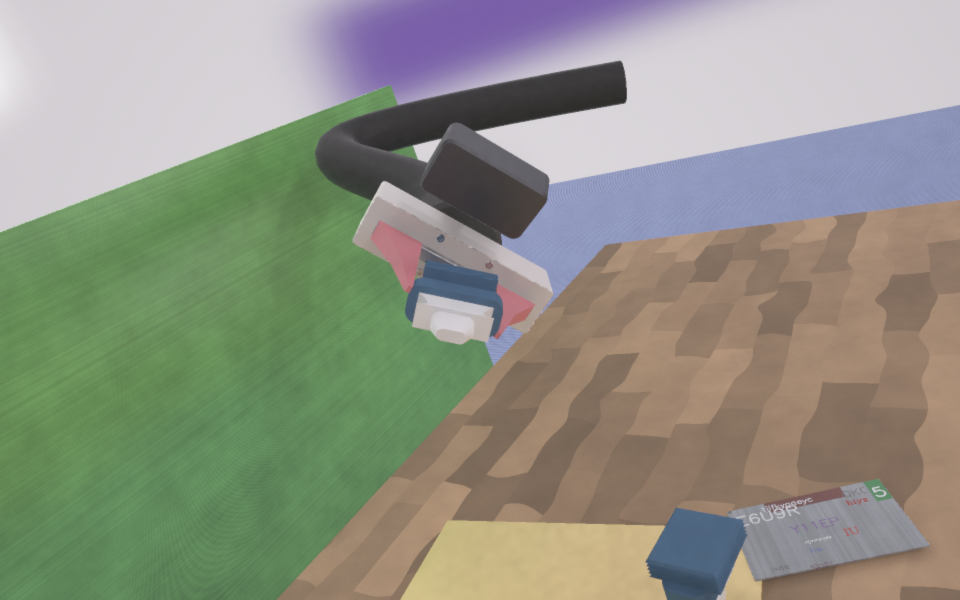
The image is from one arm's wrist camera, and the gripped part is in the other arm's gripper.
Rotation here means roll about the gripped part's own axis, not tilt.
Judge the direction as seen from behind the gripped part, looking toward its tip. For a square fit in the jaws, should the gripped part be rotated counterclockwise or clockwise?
counterclockwise
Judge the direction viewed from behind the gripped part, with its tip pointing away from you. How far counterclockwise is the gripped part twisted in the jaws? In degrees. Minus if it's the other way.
-18
